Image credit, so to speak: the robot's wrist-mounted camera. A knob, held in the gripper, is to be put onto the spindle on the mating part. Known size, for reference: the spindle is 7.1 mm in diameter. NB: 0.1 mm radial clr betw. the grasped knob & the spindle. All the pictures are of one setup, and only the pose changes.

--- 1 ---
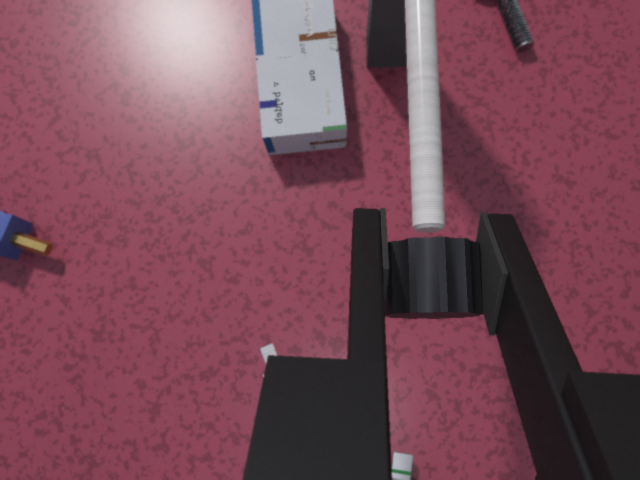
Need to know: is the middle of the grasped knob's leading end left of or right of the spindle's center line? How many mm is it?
0.0 mm
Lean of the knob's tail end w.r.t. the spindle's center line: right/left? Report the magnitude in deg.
0°
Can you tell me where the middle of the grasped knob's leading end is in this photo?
[429, 246]

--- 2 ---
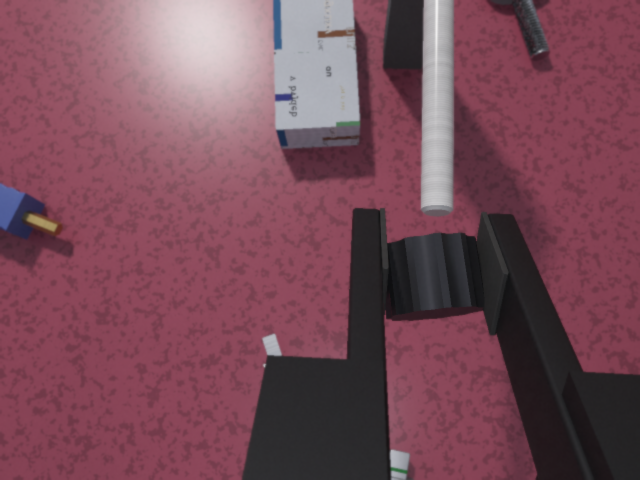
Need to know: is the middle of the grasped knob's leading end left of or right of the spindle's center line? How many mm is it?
2.2 mm left
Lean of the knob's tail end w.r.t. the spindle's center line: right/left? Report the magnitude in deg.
8° right
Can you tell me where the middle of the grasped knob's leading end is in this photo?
[426, 245]
